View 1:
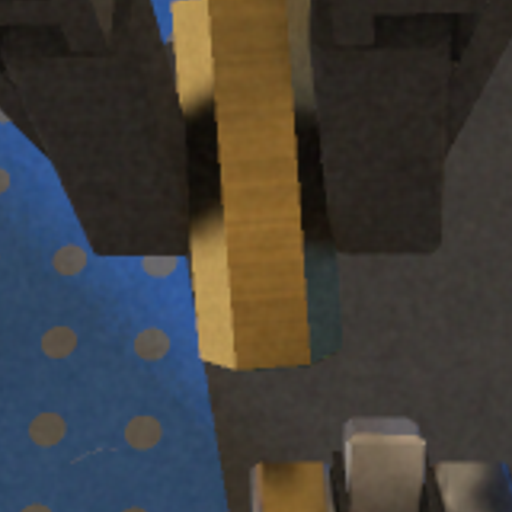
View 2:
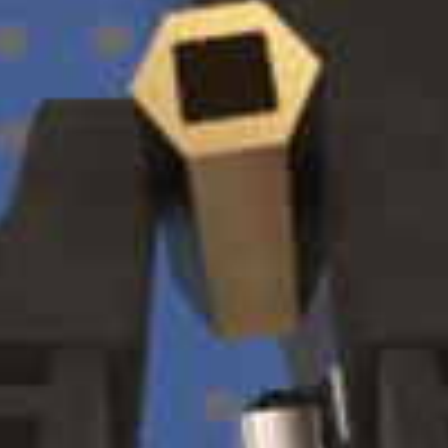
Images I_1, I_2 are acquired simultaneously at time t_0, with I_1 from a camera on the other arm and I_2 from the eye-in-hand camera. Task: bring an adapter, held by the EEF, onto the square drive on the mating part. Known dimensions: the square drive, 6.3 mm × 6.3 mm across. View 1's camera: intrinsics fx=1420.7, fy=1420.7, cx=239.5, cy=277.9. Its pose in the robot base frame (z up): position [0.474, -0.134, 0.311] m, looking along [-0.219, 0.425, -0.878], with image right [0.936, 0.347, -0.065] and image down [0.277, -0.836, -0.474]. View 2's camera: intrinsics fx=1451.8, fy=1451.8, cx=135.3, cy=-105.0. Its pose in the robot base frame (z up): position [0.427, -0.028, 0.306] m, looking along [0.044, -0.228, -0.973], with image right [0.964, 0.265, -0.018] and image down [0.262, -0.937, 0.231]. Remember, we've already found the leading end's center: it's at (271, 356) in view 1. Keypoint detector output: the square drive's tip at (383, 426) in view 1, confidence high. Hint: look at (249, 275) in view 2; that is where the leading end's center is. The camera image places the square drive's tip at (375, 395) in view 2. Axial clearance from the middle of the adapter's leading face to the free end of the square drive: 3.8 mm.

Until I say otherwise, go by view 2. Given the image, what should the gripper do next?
Swing the adapter's rear end 4 degrees right, pivoting on its leading end. Shift the adapter 11.8 mm right and 6.8 mm to the near side. Then slide it straight on.
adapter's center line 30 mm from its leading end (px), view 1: (247, 23)
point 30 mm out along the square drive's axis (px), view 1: (390, 67)
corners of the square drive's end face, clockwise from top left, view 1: (349, 417), (411, 418), (418, 434), (353, 434)
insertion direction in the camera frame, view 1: [0.00, 0.99, 0.16]
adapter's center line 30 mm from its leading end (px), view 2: (226, 94)
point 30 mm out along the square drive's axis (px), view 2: (416, 234)
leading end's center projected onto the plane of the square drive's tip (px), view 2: (248, 293)
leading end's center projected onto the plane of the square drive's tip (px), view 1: (271, 396)
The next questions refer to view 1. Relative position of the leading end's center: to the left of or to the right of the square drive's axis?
left
